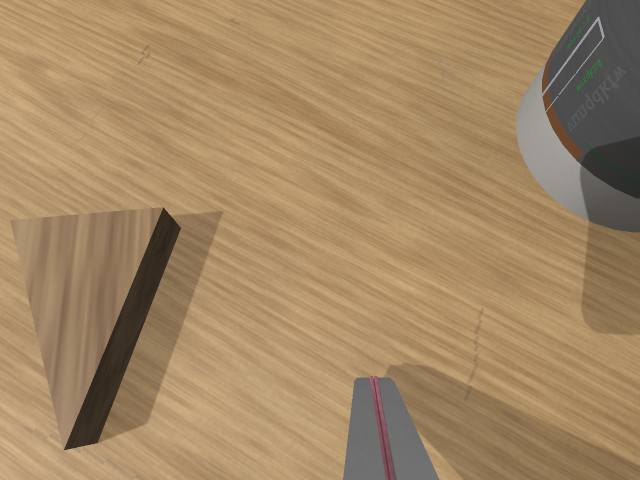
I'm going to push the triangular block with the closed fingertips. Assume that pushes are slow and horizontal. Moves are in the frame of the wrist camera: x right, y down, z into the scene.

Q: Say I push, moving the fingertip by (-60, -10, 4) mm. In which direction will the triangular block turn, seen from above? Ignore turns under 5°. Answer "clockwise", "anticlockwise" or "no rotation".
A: clockwise

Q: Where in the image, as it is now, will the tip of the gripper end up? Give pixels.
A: (86, 334)
